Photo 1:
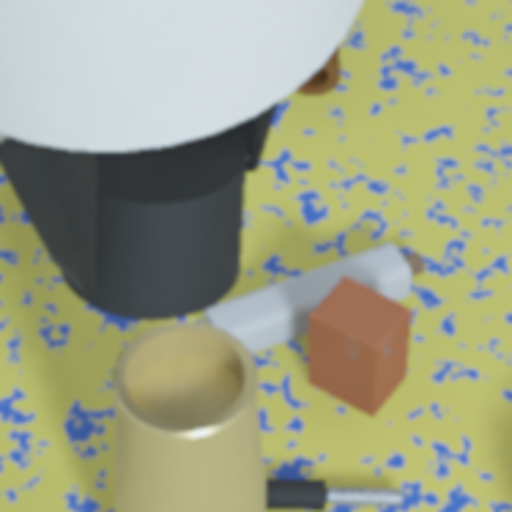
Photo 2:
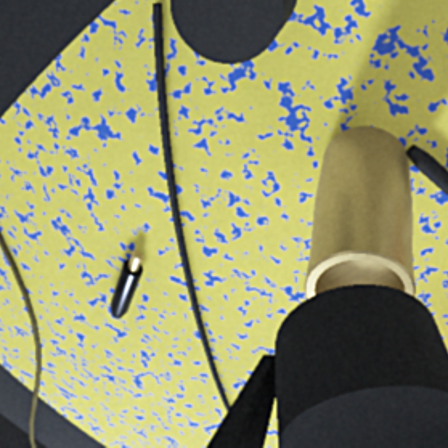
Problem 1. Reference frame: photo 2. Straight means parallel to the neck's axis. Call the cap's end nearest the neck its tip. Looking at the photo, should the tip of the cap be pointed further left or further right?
It should be pointed further right.

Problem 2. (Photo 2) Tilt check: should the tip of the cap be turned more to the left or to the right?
right

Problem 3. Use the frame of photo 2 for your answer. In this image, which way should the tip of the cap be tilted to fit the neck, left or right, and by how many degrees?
Right, 9 degrees

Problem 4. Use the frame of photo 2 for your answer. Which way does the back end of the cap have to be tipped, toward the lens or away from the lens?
Away from the lens

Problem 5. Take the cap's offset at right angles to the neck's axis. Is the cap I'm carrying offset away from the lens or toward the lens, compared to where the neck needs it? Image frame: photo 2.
It's offset toward the lens.

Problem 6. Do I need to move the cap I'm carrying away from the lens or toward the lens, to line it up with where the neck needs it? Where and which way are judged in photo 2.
I need to move it away from the lens.
